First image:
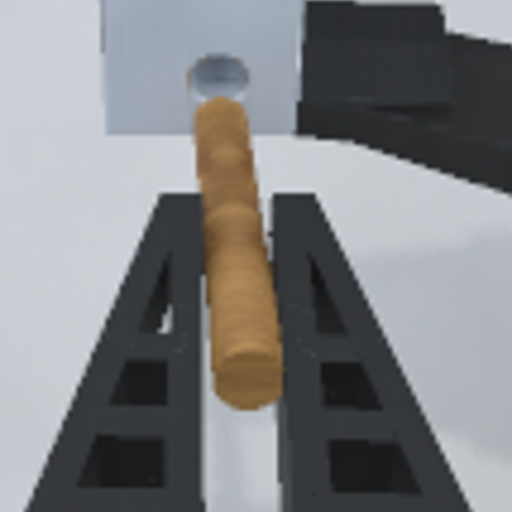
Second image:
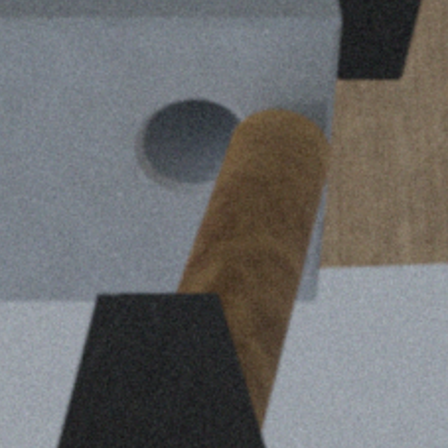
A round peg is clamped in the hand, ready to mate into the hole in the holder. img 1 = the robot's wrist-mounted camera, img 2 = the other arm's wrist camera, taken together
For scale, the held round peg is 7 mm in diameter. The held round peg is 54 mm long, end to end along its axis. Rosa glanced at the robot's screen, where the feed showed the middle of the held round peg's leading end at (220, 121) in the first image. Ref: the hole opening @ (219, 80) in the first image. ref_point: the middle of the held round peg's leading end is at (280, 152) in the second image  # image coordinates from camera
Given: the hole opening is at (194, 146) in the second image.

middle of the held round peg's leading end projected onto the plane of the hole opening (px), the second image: (279, 143)
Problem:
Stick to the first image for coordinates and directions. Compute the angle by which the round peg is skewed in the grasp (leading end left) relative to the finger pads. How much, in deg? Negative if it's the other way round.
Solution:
2.1
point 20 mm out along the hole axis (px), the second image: (204, 345)
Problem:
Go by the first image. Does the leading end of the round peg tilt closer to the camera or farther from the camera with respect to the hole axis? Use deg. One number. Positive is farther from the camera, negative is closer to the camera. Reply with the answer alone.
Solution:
13.9
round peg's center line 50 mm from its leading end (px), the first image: (246, 352)
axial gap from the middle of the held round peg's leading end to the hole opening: 1.0 mm
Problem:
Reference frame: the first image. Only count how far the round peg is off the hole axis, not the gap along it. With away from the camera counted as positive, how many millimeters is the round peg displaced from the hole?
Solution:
5.9 mm
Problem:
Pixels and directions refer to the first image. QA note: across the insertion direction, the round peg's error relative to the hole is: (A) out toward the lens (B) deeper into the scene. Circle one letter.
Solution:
B
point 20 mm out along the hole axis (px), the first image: (220, 189)
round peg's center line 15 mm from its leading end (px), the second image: (239, 284)
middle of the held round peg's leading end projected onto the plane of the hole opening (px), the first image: (220, 116)
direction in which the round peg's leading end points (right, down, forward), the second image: [0.24, -0.52, 0.82]
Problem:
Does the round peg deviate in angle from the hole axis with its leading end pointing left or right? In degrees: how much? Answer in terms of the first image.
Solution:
left, 2.5°
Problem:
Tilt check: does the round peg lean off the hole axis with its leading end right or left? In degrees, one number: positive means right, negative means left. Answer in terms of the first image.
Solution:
-2.5
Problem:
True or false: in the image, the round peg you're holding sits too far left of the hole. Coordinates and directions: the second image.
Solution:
False
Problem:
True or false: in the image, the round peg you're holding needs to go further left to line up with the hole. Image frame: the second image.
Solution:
True
